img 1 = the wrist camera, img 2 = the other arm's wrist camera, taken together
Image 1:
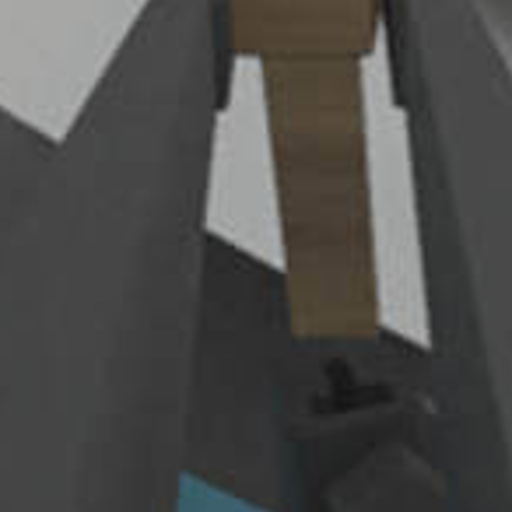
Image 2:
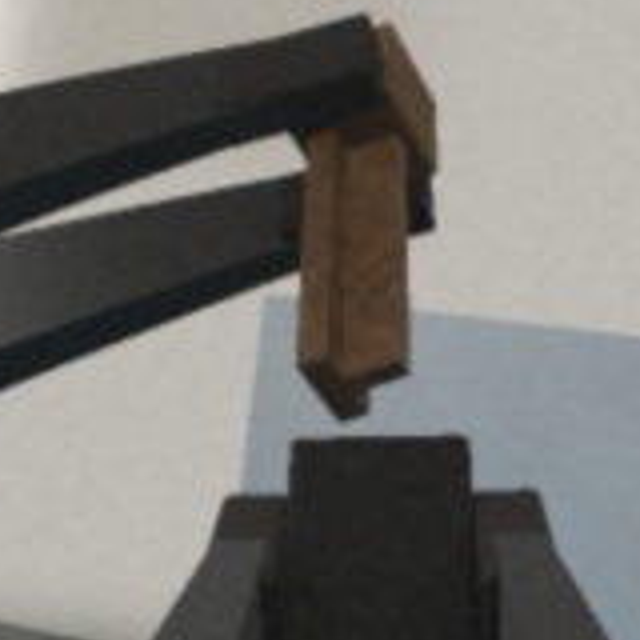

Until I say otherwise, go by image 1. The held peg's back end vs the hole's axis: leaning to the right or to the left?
Left
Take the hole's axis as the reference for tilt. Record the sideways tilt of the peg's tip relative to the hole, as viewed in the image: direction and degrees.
Right, 3°
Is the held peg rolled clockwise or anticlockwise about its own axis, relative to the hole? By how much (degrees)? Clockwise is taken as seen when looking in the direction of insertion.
Clockwise, 24 deg
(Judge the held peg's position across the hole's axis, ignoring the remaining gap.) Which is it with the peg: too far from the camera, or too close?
Too close to the camera, 2.9 mm.
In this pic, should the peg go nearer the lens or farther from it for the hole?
Farther
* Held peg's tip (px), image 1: [340, 311]
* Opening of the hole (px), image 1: [343, 382]
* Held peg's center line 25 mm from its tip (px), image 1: [328, 186]
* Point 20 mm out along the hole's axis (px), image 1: [341, 293]
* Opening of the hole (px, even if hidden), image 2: [381, 487]
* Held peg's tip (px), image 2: [361, 383]
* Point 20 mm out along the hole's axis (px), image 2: [380, 370]
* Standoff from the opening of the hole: 18.4 mm
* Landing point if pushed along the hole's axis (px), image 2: [360, 492]
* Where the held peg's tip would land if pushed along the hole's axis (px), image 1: [342, 393]
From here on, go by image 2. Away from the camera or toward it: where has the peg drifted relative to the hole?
Away from it
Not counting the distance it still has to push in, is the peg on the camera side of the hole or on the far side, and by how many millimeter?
On the far side, 1.1 mm.
